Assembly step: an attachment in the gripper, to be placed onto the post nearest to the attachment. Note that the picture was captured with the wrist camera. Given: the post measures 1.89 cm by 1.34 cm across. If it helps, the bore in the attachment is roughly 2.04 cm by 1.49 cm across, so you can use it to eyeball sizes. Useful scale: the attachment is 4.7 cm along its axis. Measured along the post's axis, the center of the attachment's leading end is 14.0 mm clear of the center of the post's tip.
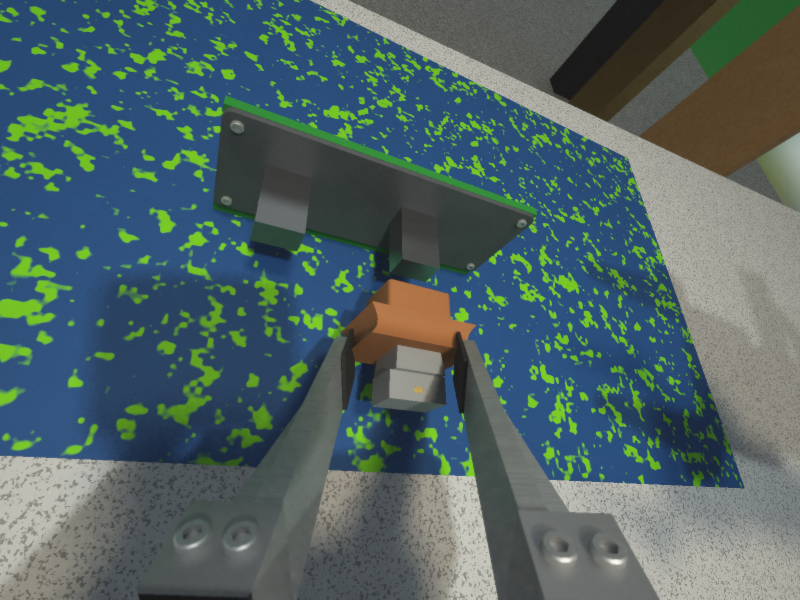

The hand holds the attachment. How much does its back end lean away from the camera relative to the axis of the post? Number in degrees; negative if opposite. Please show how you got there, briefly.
If it were straight, the attachment would be seen about 62° from end-on
It's seen about 62° from end-on
Its back end leans 62 - 62 = 0°
Final answer: 0

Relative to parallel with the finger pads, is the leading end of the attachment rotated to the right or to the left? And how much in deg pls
2° left

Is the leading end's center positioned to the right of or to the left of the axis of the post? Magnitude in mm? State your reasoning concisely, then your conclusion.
Leading end at (407, 298), post at (414, 271)
Gap along the axis ≈ 14.0 mm
Pushed straight on, it lands at (406, 270)
Its miss has a component of 7.7 px to the left
Scale that way ≈ 2.2 px/mm
Offset = 7.7 / 2.2 = 3.5 mm
Final answer: 3.5 mm left

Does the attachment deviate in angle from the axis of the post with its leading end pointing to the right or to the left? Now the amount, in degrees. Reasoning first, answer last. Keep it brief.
Leading end at (407, 298)
30 mm back along its center line: (408, 363)
If it were straight, that would be at (408, 363)
The difference has a component of 0.2 px to the left
At about 2.48 px/mm, that's 0.2 / 2.48 = 0.1 mm
Its back end leans asin(0.1 / 30) = 0° that way
Final answer: 0°

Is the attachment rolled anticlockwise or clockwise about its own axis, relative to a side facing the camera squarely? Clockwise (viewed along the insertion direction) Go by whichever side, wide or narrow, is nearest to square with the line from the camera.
Clockwise

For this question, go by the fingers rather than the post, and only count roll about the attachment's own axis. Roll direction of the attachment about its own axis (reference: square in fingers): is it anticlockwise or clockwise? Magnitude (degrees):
28° clockwise

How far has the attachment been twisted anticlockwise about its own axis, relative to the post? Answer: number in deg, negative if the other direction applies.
-2
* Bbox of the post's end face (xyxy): [389, 258, 439, 282]
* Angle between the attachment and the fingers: 43°
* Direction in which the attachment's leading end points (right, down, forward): [-0.01, -0.89, 0.46]
